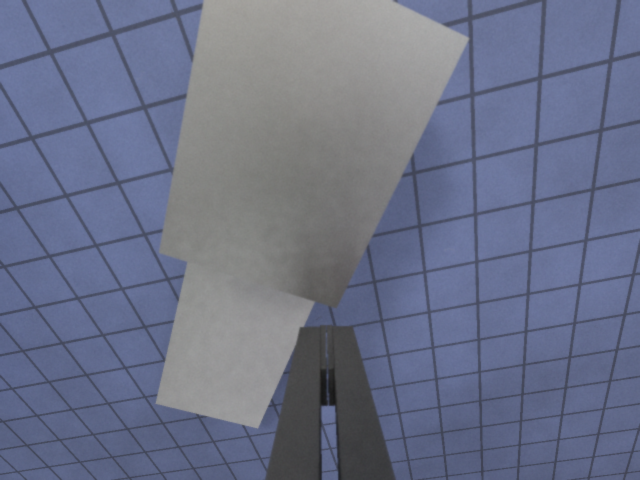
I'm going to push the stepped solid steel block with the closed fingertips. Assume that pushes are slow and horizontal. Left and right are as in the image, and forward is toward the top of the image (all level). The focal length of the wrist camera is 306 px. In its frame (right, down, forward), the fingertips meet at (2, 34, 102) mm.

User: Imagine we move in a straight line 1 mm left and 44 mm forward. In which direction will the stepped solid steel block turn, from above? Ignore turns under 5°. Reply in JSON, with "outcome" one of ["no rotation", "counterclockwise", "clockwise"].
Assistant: {"outcome": "counterclockwise"}
